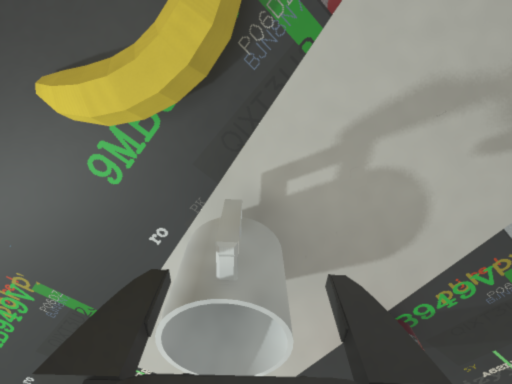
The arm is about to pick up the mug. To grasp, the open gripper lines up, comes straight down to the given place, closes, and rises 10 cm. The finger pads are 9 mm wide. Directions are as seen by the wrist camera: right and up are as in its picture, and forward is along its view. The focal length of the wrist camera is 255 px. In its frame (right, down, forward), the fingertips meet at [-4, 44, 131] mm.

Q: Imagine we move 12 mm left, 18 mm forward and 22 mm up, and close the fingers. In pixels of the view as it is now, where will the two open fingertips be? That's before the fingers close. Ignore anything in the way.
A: [160, 227] and [297, 231]

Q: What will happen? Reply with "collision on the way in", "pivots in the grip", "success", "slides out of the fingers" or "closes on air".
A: success

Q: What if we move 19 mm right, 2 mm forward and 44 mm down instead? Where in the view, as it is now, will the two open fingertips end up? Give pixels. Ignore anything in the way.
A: [207, 359] and [360, 362]

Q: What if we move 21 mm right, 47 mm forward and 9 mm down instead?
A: [222, 266] and [337, 270]

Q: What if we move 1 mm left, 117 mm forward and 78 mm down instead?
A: [209, 316] and [292, 318]

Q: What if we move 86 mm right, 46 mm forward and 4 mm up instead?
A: [317, 248] and [432, 252]
